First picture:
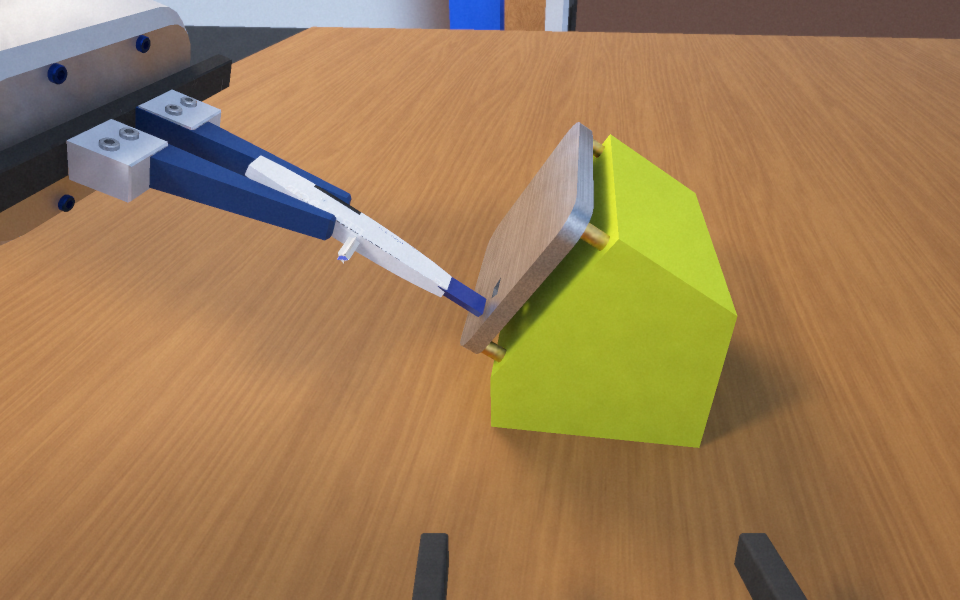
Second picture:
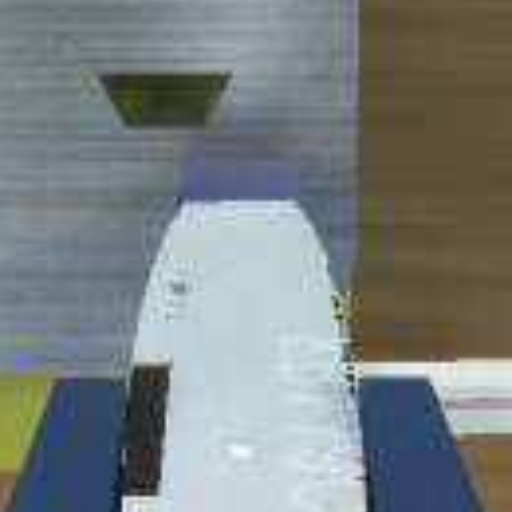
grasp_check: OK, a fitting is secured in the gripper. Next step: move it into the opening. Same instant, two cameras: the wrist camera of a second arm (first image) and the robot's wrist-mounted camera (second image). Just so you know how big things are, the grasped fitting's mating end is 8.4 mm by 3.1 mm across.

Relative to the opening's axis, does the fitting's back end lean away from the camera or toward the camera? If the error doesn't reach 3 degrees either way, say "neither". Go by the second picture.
neither

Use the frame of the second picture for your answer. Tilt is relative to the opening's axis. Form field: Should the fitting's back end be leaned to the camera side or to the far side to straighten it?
The back end should be leaned 2.1° to the far side.

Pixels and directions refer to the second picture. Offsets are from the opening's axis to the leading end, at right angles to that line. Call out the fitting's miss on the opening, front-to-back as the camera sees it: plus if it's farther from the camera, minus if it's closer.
+5.4 mm

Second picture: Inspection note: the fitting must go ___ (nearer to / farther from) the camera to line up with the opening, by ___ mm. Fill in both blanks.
Nearer to, 5.4 mm

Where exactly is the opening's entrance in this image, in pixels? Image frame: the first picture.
[495, 289]

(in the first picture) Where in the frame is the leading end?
[482, 309]

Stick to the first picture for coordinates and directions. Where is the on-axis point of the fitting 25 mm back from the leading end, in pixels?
[416, 268]

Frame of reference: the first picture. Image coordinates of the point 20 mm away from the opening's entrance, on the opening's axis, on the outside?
[443, 257]

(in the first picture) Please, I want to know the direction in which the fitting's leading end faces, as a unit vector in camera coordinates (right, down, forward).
[0.82, 0.53, 0.22]

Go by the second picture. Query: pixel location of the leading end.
[240, 178]

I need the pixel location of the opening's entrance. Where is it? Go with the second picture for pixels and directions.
[164, 100]

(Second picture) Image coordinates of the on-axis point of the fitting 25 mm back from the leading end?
[241, 280]

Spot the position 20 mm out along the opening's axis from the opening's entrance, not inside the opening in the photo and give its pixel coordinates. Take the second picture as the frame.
[153, 177]

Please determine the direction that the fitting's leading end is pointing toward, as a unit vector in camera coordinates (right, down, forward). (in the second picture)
[-0.01, -0.17, 0.99]

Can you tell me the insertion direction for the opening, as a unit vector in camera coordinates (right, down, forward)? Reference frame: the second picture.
[-0.01, -0.20, 0.98]

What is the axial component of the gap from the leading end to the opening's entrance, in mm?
0.8 mm

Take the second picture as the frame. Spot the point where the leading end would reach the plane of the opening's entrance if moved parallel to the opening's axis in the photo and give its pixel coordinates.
[239, 175]

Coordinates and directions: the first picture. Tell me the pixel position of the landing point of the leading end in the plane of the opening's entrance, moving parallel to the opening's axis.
[484, 310]

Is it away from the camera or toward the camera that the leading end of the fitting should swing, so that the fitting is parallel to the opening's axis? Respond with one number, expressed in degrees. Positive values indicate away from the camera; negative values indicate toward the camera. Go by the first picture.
-1.3

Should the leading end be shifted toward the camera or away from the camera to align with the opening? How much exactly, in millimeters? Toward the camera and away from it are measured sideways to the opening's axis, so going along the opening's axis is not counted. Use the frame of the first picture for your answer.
Away, 1.2 mm

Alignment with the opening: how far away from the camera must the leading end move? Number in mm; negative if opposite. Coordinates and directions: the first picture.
1.2
